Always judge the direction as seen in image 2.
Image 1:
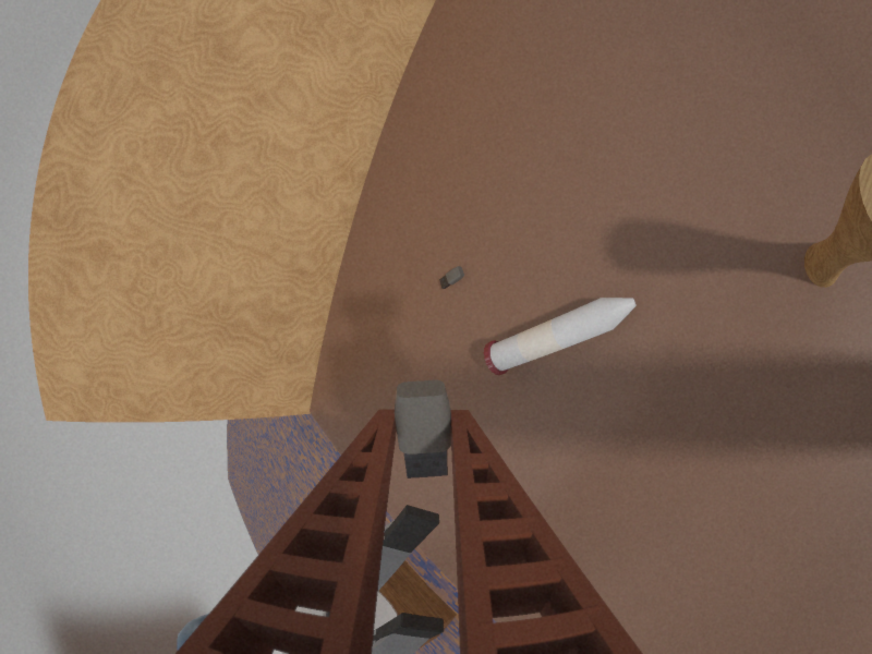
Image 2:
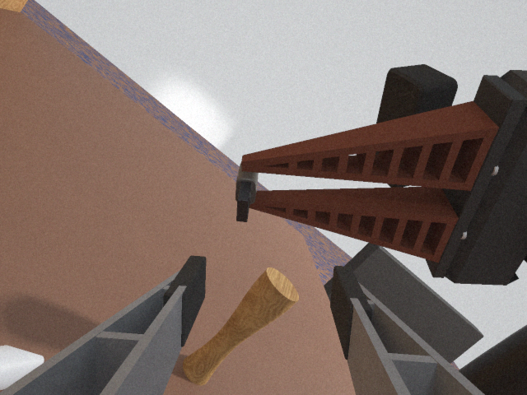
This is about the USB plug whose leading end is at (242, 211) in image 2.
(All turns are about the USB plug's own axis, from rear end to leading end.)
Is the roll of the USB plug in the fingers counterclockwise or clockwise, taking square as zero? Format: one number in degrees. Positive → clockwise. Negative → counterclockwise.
4.4

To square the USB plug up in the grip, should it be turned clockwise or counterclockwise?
counterclockwise
